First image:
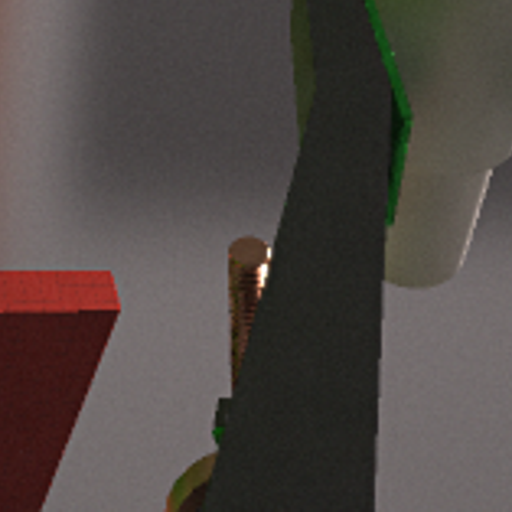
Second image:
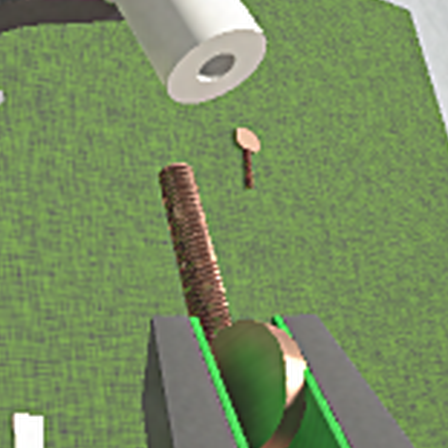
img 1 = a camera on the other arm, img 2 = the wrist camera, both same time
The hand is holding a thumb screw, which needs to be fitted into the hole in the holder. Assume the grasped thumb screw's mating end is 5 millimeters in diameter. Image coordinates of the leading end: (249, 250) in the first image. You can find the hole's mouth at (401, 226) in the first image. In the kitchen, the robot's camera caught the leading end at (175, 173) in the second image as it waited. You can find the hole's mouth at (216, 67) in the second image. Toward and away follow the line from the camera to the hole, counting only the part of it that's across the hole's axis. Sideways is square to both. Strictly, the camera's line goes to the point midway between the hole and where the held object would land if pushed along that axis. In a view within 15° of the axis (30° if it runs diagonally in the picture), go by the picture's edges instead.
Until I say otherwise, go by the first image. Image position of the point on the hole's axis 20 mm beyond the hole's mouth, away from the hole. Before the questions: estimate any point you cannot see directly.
(375, 327)
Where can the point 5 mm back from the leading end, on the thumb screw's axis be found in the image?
(250, 289)
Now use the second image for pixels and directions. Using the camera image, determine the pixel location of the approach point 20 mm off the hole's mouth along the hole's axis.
(296, 192)
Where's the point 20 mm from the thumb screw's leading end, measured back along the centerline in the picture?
(203, 293)
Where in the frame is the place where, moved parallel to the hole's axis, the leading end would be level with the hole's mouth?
(161, 147)
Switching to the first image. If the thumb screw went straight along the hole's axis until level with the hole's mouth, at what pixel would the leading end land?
(252, 225)
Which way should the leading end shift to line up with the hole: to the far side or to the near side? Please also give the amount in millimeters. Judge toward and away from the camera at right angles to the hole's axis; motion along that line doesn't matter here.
Far side, 6 mm
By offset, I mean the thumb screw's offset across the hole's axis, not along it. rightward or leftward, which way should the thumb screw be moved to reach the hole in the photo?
rightward
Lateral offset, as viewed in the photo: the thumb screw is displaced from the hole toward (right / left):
Left
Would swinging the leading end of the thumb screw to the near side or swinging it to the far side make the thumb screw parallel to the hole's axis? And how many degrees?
Near side, 17°
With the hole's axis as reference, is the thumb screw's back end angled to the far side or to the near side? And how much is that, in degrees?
Near side, 17°
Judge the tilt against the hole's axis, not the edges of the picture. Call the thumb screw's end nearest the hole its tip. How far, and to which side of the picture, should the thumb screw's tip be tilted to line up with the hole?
9° to the right
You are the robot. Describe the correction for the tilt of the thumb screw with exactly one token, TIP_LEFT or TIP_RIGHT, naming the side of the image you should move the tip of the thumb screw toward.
TIP_RIGHT
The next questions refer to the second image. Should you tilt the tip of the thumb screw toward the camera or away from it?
toward
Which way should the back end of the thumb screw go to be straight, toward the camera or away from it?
Away from the camera, by 16°.
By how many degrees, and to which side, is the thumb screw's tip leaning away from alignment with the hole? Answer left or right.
11 degrees, right
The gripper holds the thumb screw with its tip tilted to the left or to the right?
The tip is tilted to the right.
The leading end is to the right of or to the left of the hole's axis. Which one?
Left
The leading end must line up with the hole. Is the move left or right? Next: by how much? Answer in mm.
Right, 12 mm
